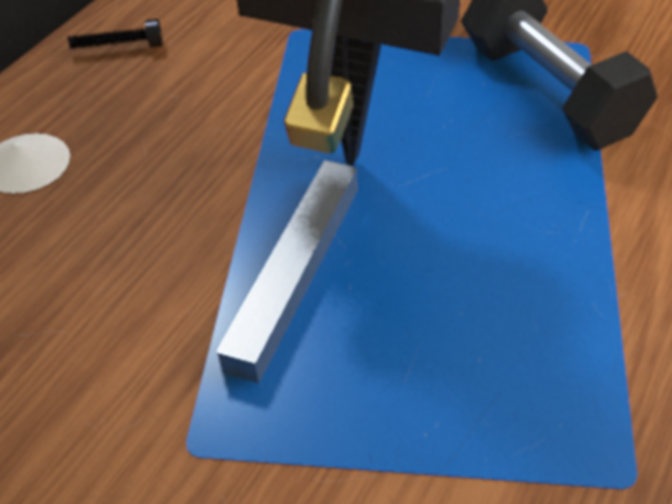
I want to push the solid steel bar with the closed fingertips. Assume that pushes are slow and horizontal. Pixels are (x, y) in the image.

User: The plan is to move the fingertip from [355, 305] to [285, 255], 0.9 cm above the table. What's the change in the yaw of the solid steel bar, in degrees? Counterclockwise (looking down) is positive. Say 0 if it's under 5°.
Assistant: 0
